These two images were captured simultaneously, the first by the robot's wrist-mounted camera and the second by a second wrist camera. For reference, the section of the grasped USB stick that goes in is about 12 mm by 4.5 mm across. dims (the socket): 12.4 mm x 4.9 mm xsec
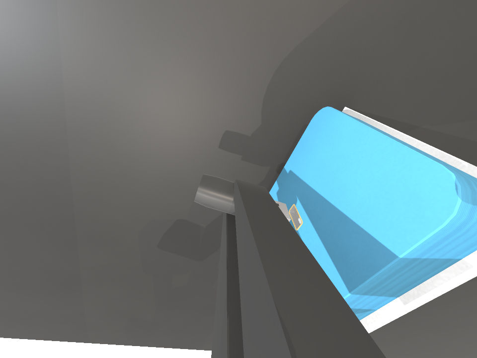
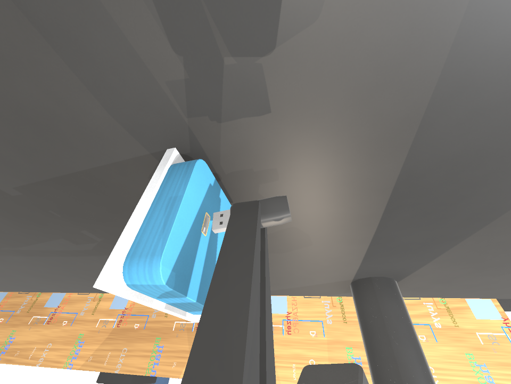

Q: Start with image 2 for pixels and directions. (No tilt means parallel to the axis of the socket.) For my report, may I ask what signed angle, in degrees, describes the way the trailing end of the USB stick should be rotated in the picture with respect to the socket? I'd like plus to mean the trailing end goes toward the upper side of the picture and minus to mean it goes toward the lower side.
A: -5°

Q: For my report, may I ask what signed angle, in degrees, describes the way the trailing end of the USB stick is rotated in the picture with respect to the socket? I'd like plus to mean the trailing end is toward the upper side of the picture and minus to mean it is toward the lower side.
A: +5°

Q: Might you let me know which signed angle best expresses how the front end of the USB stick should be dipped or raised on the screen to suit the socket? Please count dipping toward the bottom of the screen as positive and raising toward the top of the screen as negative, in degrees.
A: -5°

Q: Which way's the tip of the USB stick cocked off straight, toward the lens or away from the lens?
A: Toward

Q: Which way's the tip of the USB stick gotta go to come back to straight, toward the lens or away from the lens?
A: Away
